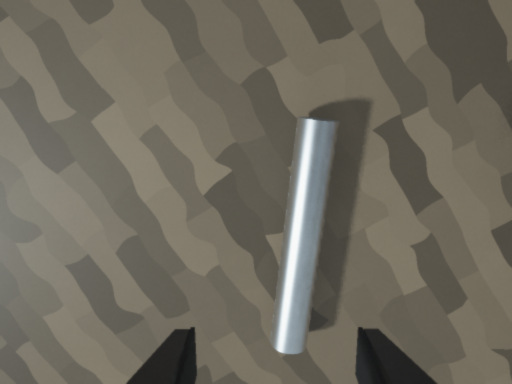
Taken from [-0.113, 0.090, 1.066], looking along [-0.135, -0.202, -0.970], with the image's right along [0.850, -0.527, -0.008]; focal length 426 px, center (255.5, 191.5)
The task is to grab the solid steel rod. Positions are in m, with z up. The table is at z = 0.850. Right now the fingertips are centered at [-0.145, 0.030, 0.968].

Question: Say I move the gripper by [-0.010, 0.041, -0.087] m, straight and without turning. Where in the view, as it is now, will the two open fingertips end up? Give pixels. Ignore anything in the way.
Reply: [153, 174] and [248, 173]

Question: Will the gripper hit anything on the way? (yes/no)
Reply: no
